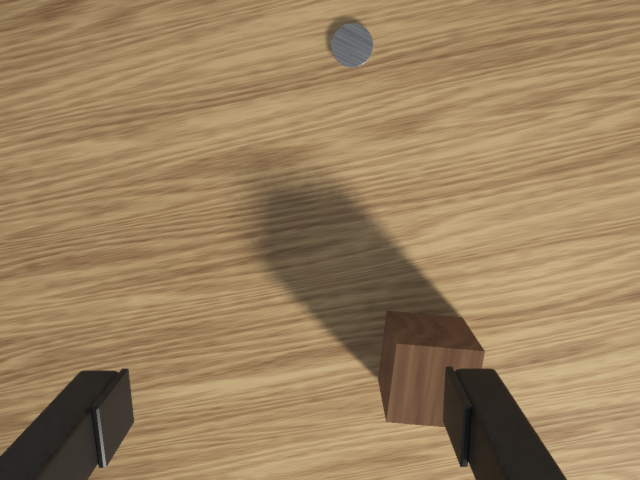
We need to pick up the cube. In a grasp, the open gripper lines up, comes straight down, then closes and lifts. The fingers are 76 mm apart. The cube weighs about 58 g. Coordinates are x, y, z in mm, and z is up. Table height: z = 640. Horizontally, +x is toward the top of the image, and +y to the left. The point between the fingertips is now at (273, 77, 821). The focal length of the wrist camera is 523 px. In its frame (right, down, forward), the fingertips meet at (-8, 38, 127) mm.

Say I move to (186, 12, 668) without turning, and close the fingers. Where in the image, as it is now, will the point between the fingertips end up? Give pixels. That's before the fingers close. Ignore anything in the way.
(423, 390)

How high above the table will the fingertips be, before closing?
28 mm

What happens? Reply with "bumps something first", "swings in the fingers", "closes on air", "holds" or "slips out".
holds

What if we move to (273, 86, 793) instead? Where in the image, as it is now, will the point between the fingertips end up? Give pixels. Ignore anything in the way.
(264, 344)

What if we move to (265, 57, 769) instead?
(356, 334)
